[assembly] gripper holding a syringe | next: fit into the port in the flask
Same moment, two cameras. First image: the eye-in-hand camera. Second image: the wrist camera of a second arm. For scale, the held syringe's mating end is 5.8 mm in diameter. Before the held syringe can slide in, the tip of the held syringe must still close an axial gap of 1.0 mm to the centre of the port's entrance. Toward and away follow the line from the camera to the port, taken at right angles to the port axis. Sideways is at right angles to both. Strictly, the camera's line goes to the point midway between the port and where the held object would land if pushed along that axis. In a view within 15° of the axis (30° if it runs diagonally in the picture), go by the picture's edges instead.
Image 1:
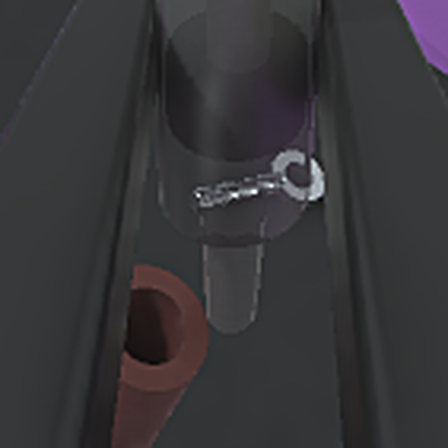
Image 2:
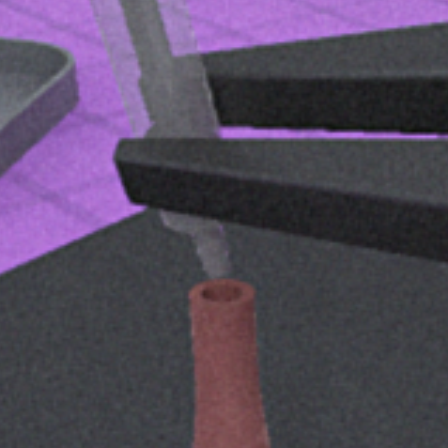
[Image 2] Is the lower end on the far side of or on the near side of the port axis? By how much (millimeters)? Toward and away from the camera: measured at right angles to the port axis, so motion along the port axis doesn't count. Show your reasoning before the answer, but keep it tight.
Image 2: lower end at (218, 268), port at (222, 293)
Image 1: lower end at (231, 311), port at (150, 325)
Let g be the gap along the axis, d the offset away from image 2's camera, and s the offset to the right in image 2
s ≈ -0.4 mm
In image 2 it looks 4.4 mm out along the axis: 0.9 g + 0.44 d = 4.4
In image 1 it looks 5.9 mm across the axis (right is positive): 0.78 d + 0.63 s = 5.9
Solving: g = 1.0 mm, d = 7.9 mm
=> 7.9 mm to the far side
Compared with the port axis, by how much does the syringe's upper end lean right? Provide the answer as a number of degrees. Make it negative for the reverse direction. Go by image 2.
-9
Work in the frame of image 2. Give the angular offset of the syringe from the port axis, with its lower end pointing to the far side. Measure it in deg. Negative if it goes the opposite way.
20
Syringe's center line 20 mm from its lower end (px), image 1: (235, 144)
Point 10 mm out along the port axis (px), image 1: (191, 253)
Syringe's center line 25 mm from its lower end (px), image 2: (186, 162)
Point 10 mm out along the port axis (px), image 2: (218, 240)
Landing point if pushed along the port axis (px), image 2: (218, 273)
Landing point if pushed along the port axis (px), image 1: (227, 317)
